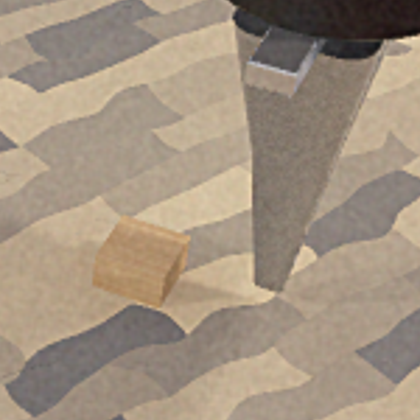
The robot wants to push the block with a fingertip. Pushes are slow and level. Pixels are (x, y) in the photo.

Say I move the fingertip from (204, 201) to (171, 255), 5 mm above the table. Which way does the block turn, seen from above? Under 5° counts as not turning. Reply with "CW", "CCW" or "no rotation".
CW
